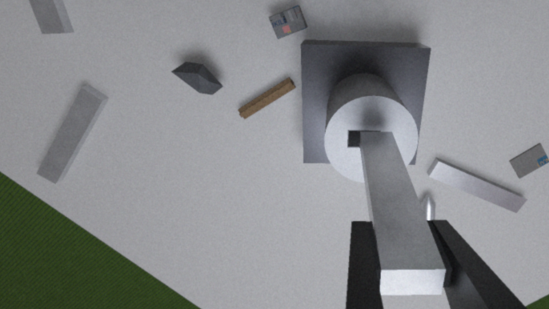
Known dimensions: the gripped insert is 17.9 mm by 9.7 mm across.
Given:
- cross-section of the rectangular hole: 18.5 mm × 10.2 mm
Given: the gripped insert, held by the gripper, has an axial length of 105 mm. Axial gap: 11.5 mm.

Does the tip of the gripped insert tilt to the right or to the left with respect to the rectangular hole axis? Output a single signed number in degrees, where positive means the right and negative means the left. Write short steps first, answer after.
Tip at (375, 139)
50 mm back along its center line: (387, 184)
If it were straight, that would be at (388, 182)
The difference has a component of 1.9 px to the left
At about 2.34 px/mm, that's 1.9 / 2.34 = 0.8 mm
Its back end leans asin(0.8 / 50) = 1° that way, so its tip points to the right
Answer: 1
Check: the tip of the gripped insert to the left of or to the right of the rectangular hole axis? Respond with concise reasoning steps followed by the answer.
Tip at (375, 139), rectangular hole at (363, 139)
Gap along the axis ≈ 11.5 mm
Pushed straight in, it lands at (373, 132)
Its miss has a component of 11.1 px to the right
Scale that way ≈ 1.67 px/mm
Offset = 11.1 / 1.67 = 6.6 mm
Answer: Right
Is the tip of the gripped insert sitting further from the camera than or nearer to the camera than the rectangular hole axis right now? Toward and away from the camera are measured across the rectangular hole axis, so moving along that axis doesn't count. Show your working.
Tip at (375, 139), rectangular hole at (363, 139)
Gap along the axis ≈ 11.5 mm
Pushed straight in, it lands at (373, 132)
Its miss has a component of 4.0 px nearer to the camera
Scale that way ≈ 1.55 px/mm
Offset = 4.0 / 1.55 = 2.6 mm
Answer: Nearer
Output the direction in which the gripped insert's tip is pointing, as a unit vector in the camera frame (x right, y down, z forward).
[-0.01, -0.44, 0.90]
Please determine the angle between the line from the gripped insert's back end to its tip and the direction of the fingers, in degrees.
1°
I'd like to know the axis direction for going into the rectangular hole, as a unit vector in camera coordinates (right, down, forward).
[-0.02, -0.43, 0.90]
